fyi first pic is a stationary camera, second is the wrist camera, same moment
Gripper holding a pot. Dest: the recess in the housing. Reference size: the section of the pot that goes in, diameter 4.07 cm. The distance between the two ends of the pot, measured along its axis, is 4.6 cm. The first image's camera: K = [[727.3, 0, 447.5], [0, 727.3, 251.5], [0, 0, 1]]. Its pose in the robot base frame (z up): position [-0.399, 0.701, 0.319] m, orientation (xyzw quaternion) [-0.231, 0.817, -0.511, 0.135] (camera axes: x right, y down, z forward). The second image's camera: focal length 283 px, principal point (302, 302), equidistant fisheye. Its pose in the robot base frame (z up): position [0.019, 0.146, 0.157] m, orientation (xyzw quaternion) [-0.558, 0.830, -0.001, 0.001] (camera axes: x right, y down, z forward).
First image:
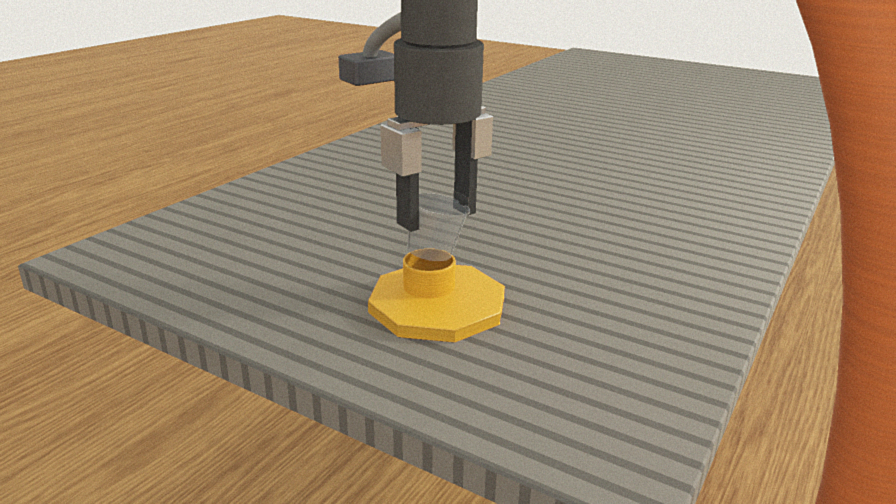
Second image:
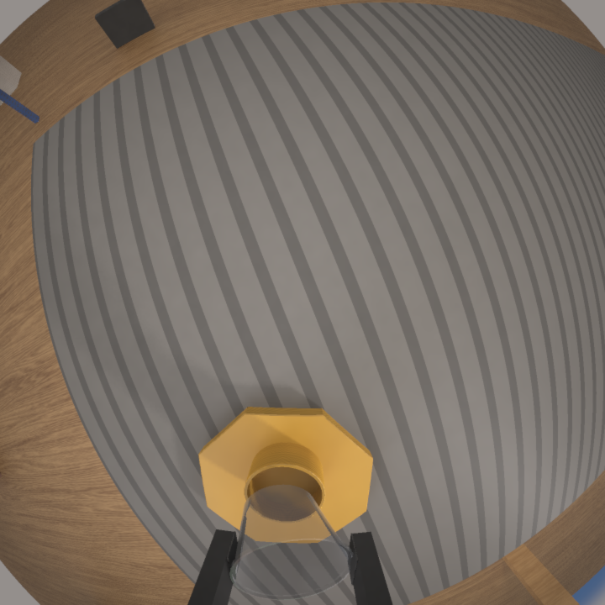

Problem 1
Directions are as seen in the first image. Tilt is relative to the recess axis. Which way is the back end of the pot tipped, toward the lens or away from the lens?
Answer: Away from the lens

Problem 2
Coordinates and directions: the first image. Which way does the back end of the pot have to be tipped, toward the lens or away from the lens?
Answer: Toward the lens

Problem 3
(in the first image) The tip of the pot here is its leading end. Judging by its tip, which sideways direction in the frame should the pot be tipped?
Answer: Right

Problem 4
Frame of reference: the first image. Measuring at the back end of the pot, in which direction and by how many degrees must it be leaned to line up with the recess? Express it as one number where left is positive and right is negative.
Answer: +10.8°

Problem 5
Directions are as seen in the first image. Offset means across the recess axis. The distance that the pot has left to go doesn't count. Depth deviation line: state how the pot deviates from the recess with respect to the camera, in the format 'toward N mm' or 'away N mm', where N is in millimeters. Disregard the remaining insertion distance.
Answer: toward 4 mm

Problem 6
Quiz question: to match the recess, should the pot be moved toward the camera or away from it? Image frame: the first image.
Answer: Away from it
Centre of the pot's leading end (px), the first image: (429, 251)
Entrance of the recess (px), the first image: (429, 259)
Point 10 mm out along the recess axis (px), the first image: (429, 249)
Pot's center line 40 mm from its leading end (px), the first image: (437, 210)
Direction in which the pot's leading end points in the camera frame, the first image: [-0.20, 0.91, 0.36]
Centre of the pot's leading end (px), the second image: (279, 510)
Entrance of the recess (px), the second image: (284, 496)
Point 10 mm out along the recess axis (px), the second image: (283, 506)
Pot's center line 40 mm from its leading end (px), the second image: (291, 564)
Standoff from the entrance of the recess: 10 mm
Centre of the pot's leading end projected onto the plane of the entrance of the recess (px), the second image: (280, 499)
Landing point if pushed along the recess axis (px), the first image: (429, 261)
